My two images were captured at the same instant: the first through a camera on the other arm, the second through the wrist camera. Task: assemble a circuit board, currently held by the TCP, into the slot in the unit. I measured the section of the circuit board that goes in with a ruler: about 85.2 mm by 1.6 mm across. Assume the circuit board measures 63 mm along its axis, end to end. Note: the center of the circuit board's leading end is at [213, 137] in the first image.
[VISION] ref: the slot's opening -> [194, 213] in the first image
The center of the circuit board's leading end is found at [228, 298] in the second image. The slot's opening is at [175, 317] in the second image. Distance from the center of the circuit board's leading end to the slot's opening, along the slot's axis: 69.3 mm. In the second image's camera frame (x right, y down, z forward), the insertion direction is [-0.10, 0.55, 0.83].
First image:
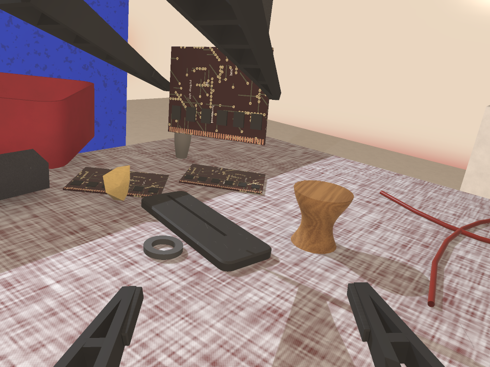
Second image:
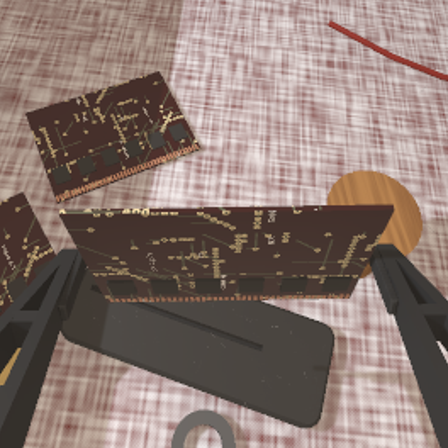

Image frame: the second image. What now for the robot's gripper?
Swing the circuit board's upper end 6° right and 5° down in the image, pivoting on its leading end. Turn it 18° clockwise, as seen from its upper end. Shift the circuit board 18.0 mm left and 8.5 mm up in the image. Then guide it straight in.
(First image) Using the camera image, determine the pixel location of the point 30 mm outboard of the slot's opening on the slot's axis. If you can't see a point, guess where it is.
[196, 179]
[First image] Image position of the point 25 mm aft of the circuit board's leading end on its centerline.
[215, 103]
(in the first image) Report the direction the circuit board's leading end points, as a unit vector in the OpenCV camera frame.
[-0.08, 0.98, 0.21]
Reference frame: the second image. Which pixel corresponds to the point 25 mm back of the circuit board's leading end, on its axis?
[227, 270]
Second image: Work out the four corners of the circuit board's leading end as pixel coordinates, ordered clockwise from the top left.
[113, 298], [342, 294], [343, 298], [113, 302]
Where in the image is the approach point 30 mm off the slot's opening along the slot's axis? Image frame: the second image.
[176, 301]
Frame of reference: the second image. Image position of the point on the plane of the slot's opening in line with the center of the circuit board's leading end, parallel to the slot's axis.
[213, 337]
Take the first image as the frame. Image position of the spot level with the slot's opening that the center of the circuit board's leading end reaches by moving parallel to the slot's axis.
[205, 223]
